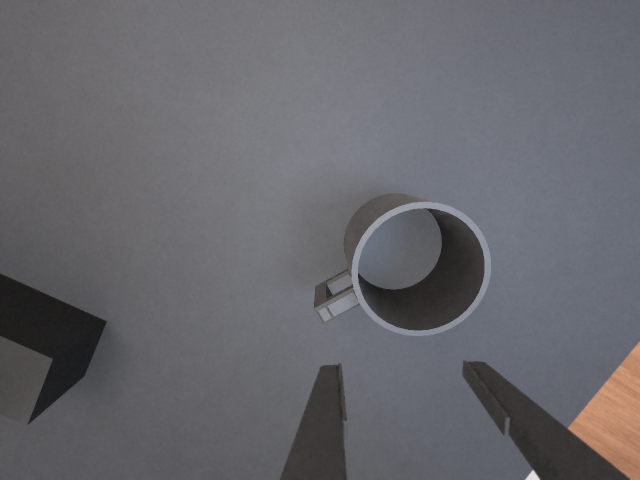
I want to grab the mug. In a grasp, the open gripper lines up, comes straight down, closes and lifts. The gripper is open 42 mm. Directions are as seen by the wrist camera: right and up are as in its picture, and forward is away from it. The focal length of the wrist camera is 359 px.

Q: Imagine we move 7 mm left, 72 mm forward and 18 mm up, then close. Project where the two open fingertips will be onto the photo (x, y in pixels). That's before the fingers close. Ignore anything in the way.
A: (320, 291) and (396, 289)

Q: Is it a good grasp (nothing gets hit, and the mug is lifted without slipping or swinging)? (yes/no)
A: no

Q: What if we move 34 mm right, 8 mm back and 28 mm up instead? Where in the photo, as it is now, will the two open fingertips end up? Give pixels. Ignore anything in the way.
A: (448, 295) and (578, 291)

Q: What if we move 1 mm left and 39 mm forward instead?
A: (335, 339) and (427, 337)
